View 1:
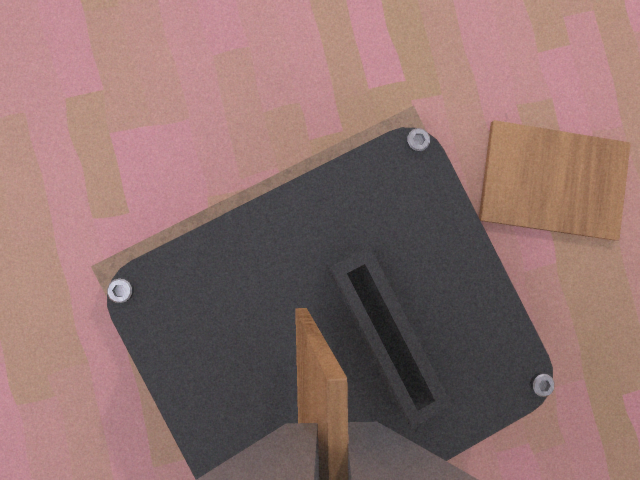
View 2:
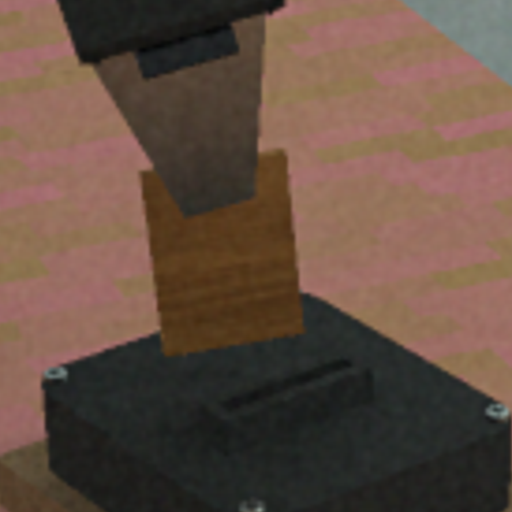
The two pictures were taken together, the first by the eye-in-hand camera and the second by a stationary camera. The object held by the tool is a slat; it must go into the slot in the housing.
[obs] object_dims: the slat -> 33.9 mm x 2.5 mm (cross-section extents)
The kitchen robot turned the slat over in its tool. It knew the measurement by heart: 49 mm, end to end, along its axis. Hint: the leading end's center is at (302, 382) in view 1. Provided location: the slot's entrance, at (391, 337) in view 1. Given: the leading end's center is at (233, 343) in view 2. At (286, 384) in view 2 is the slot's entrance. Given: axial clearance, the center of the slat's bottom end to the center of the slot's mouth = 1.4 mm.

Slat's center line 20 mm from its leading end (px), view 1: (312, 418)
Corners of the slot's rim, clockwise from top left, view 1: (346, 273), (364, 263), (435, 401), (417, 411)
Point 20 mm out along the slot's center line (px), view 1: (413, 355)
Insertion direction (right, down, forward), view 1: [-0.08, 0.02, 1.00]
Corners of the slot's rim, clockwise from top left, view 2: (216, 403), (342, 357), (354, 365), (228, 411)
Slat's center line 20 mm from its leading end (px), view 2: (225, 271)
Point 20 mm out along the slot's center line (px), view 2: (283, 307)
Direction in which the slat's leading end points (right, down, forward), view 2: [0.07, 0.80, 0.60]
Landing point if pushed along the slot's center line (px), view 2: (234, 348)
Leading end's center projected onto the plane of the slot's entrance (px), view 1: (302, 380)
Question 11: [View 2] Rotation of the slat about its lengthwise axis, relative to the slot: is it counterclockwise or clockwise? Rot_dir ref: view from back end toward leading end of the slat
Clockwise
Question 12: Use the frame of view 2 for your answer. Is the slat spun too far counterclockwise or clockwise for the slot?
Clockwise
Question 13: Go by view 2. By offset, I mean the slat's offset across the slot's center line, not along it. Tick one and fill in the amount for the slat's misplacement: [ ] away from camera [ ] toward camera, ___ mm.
Away from camera, 19.4 mm
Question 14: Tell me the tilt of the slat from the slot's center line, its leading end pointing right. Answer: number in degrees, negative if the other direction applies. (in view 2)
+3
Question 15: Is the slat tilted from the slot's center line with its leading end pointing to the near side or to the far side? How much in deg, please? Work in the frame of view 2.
4° to the far side
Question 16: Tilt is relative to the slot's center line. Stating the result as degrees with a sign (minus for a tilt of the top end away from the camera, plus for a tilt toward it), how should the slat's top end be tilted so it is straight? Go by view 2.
-4°
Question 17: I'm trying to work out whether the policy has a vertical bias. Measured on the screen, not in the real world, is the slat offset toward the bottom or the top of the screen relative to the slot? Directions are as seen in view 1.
Bottom
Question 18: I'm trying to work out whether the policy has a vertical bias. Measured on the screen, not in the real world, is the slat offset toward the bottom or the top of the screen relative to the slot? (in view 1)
Bottom
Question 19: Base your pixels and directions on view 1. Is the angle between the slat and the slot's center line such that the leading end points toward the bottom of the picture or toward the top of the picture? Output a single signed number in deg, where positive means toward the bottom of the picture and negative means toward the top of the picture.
-4
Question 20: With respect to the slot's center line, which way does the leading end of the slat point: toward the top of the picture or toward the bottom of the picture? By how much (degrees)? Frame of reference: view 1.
4° up
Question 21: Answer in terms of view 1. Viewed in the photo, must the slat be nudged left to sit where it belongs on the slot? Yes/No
No
